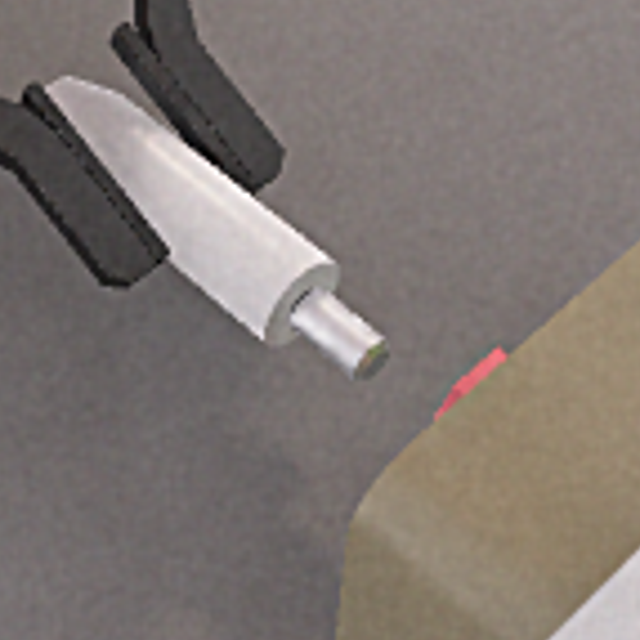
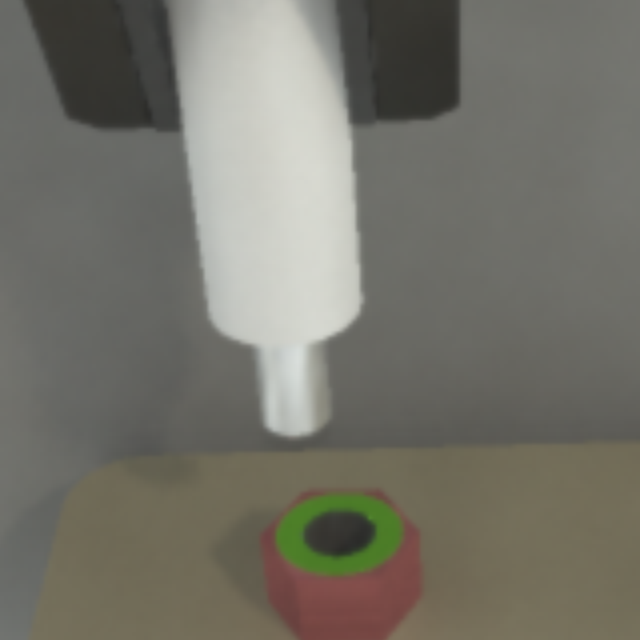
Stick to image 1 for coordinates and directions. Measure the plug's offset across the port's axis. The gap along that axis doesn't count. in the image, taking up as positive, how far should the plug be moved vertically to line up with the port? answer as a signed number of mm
+3.3 mm
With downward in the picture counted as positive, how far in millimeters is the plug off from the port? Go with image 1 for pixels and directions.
+3.3 mm
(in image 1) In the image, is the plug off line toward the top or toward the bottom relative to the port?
Toward the bottom
